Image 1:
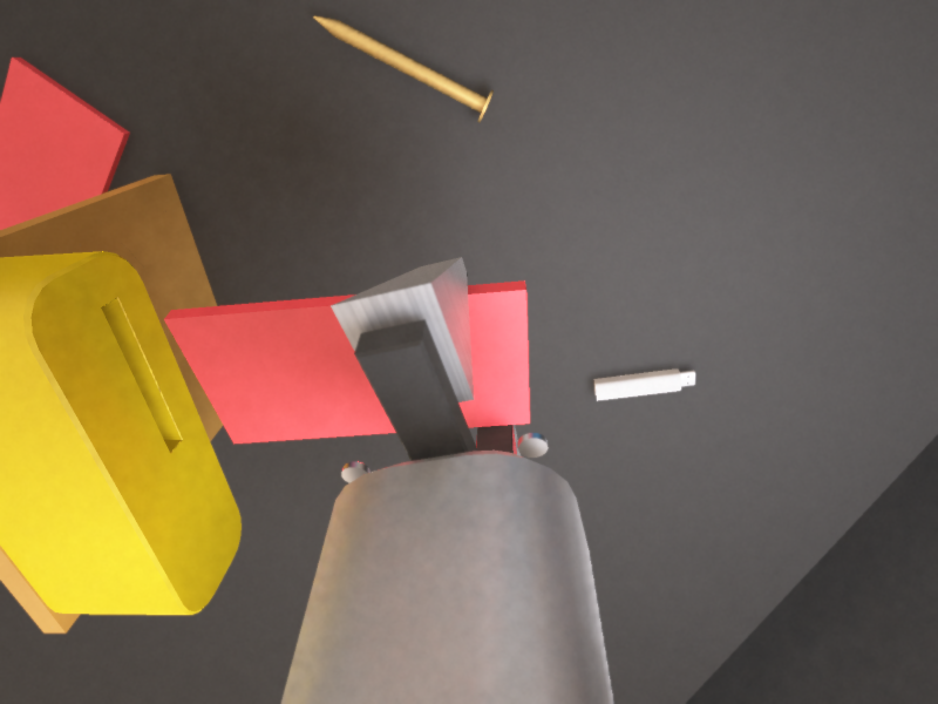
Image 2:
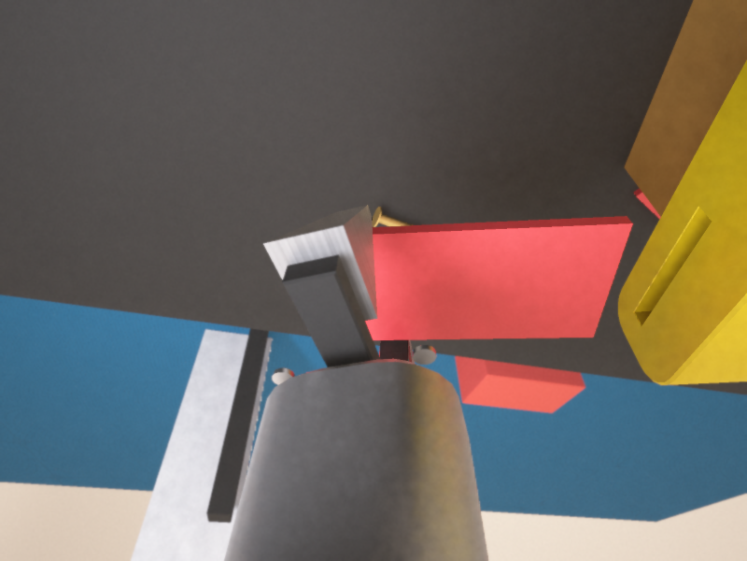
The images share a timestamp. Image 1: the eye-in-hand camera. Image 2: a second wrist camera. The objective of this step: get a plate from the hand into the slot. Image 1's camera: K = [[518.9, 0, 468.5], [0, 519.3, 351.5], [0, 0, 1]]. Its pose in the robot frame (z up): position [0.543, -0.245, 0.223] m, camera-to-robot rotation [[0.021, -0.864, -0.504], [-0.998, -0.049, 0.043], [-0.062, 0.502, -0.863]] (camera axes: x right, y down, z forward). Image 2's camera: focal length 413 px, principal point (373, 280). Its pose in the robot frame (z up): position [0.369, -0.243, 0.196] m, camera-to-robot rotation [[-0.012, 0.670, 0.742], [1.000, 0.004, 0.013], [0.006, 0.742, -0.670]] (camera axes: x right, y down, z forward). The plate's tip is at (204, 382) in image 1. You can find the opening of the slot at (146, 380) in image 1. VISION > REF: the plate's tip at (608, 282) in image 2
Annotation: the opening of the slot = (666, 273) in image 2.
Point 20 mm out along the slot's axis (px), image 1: (215, 378)
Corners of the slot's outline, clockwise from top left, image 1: (102, 308), (117, 297), (182, 439), (171, 453)
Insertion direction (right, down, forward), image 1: [-0.99, 0.04, 0.09]
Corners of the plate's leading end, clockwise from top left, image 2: (627, 216), (633, 223), (593, 337), (589, 328)
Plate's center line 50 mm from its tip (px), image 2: (445, 287)
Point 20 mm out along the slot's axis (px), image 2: (600, 277)
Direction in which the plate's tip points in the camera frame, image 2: [0.99, -0.03, -0.11]
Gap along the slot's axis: 18.2 mm
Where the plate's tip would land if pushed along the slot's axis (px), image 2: (670, 278)
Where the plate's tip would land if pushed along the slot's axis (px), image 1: (141, 385)
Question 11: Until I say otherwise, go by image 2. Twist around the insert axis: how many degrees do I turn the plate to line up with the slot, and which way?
9°, clockwise
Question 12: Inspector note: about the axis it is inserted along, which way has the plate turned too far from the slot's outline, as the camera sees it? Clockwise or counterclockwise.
counterclockwise
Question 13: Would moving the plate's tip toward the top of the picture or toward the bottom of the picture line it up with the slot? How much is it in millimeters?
Up, 1.7 mm
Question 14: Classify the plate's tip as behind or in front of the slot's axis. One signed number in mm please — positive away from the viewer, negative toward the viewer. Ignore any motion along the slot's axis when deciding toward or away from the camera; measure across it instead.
-1.5
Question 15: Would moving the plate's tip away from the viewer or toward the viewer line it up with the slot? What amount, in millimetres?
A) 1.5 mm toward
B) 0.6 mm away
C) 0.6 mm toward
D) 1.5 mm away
D
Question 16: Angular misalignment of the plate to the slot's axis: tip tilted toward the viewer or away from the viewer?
Toward
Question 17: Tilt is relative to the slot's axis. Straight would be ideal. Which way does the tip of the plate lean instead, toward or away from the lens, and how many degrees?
Toward the lens, 3°
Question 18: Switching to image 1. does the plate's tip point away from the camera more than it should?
no
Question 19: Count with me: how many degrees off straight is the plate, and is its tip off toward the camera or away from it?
2 degrees, toward the camera.
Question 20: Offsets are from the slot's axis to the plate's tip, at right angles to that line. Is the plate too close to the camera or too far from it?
Too close
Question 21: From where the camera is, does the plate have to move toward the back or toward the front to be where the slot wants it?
back
